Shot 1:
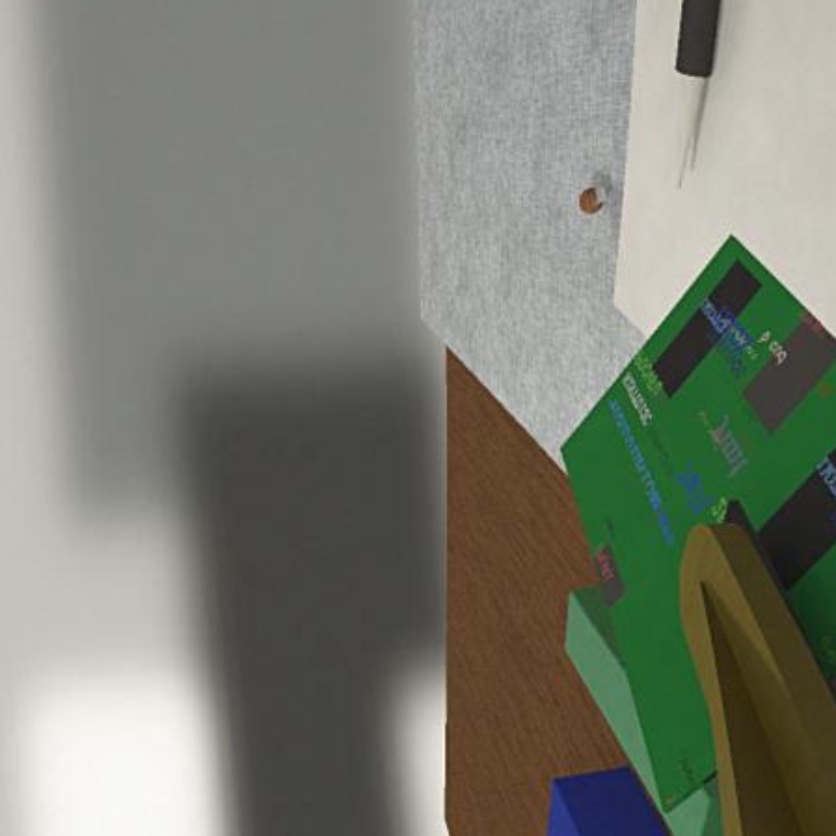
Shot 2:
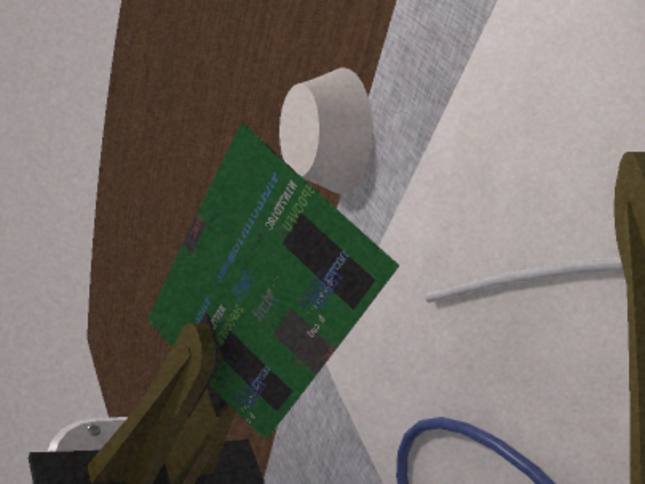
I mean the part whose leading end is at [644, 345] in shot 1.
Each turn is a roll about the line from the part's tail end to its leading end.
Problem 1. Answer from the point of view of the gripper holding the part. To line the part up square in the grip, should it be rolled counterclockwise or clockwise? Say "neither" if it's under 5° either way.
Counterclockwise
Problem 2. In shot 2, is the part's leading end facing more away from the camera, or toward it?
Toward
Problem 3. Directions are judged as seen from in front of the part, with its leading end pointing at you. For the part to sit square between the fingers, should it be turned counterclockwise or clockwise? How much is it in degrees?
Clockwise, 30.9°
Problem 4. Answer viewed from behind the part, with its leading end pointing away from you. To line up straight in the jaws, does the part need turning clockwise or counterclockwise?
Counterclockwise
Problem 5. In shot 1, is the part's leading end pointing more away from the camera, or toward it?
Away
